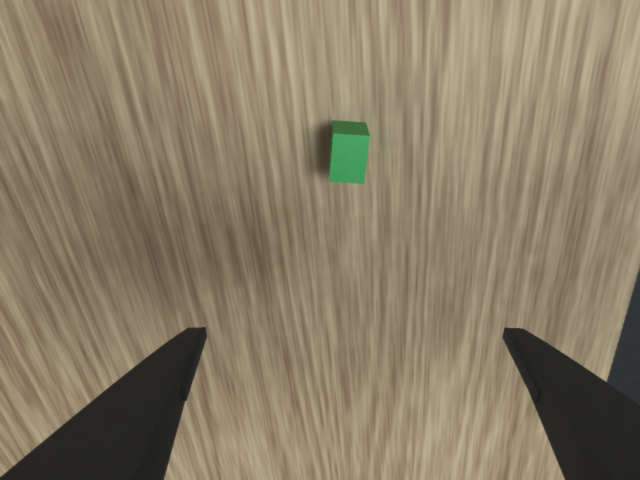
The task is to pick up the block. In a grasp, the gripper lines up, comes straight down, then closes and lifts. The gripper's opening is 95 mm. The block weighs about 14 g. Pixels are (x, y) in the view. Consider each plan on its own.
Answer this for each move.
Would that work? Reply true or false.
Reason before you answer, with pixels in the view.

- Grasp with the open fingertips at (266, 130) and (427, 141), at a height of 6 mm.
Way in: clear.
The fingers overlap it by 21 mm from their tips.
Width at the pads: 19 mm
Once gripped, the pads press on it head-on.
Weight: about 14 g
Center of mass: (348, 151), 7 mm horizontally from the middle of where it's gripped
The pads can hold that.
Answer: true

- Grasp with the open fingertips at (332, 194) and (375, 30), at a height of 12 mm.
Way in: clear.
The fingers overlap it by 15 mm from their tips.
Width at the pads: 28 mm
Once gripped, the pads press on it head-on.
Weight: about 14 g
Center of mass: (348, 151), 2 mm horizontally from the middle of where it's gripped
The pads can hold that.
Answer: true

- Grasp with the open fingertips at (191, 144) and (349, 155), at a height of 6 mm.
Way in: a finger hits the block at (353, 170).
Answer: false

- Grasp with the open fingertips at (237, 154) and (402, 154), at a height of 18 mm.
Way in: clear.
The fingers overlap it by 9 mm from their tips.
Width at the pads: 19 mm
Once gripped, the pads press on it head-on.
Weight: about 14 g
Center of mass: (348, 151), 1 mm horizontally from the middle of where it's gripped
The pads can hold that.
Answer: true

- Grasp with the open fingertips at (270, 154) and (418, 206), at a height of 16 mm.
Way in: clear.
The fingers overlap it by 11 mm from their tips.
They only catch its edge, so the first finger pushes it aside.
Answer: false

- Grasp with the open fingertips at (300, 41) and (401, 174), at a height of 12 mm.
Way in: clear.
The fingers overlap it by 15 mm from their tips.
They only catch its edge, so the first finger pushes it aside.
Answer: false

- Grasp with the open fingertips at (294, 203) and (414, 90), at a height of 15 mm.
Way in: clear.
The fingers overlap it by 12 mm from their tips.
Width at the pads: 33 mm
Once gripped, the pads press on it about 10° from head-on.
Weight: about 14 g
Center of mass: (348, 151), 0 mm horizontally from the middle of where it's gripped
The pads can hold that.
Answer: true

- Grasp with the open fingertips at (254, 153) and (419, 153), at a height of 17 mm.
Way in: clear.
The fingers overlap it by 10 mm from their tips.
Width at the pads: 19 mm
Once gripped, the pads press on it head-on.
Weight: about 14 g
Center of mass: (348, 151), 0 mm horizontally from the middle of where it's gripped
The pads can hold that.
Answer: true
